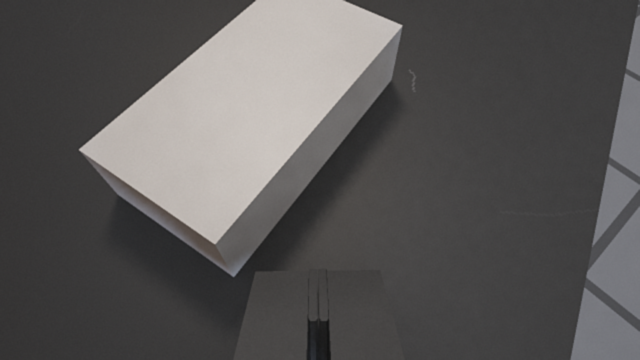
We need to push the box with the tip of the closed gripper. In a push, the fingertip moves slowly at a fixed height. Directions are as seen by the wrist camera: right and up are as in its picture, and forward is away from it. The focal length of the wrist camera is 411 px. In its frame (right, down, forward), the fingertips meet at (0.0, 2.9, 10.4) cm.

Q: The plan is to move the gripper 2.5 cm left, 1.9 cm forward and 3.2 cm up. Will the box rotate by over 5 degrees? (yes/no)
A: yes

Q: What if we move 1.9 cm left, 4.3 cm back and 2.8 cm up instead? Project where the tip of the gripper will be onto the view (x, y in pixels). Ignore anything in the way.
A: (188, 190)
